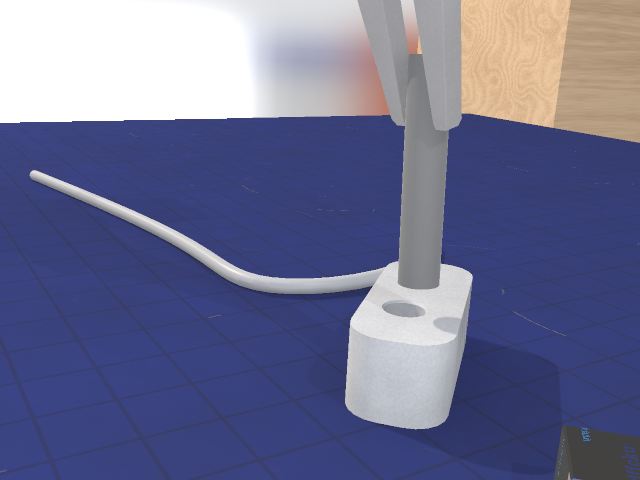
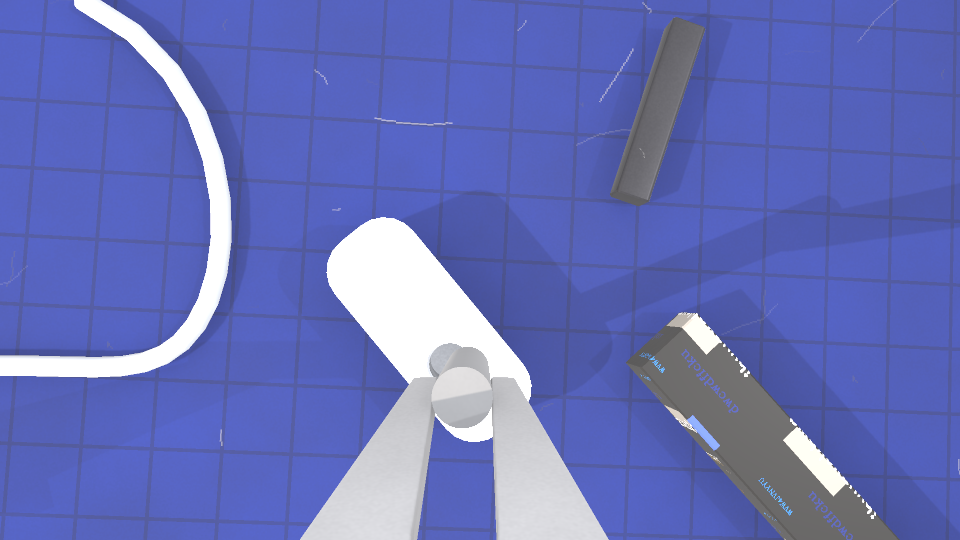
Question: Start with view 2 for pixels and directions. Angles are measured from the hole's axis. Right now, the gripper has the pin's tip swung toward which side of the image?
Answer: Right
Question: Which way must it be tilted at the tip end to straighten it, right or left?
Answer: left
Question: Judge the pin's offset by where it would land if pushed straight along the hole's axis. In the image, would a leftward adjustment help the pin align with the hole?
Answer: Yes
